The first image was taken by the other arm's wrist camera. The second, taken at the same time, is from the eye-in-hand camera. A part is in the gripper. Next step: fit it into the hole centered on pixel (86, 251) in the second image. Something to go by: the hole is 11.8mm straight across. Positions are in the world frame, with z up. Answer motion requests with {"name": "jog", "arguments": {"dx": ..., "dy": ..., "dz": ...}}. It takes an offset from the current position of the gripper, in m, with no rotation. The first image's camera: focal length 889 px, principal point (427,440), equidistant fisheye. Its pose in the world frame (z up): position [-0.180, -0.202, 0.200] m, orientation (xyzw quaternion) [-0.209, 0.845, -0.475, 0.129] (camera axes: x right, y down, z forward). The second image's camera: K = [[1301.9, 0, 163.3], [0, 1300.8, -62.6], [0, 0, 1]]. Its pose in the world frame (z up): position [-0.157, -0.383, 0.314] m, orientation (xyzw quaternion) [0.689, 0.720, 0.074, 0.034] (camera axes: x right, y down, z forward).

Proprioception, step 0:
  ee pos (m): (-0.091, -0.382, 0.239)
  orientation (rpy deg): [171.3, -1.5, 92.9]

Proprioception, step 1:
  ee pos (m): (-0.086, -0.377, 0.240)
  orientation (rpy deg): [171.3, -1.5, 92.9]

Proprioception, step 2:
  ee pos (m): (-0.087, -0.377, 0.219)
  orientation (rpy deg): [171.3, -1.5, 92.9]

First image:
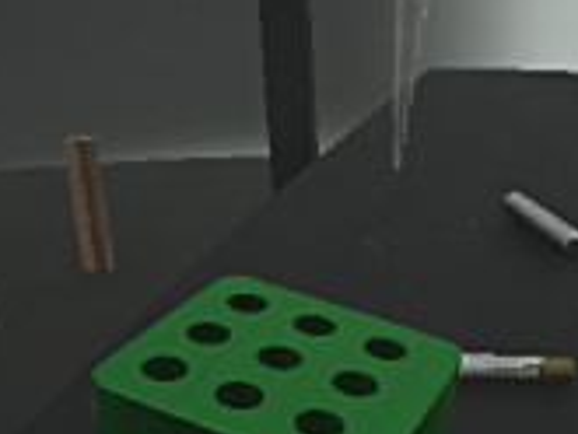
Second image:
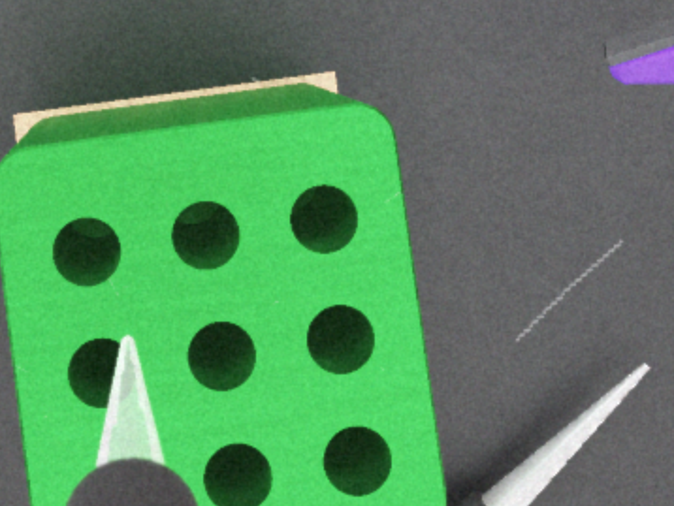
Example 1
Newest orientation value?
[171.3, -1.5, 92.9]

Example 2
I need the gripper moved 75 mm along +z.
{"name": "jog", "arguments": {"dx": 0.000, "dy": 0.000, "dz": 0.075}}

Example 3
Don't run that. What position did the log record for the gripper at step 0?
(-0.091, -0.382, 0.239)

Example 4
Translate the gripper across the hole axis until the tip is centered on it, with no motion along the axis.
{"name": "jog", "arguments": {"dx": -0.003, "dy": -0.007, "dz": -0.001}}
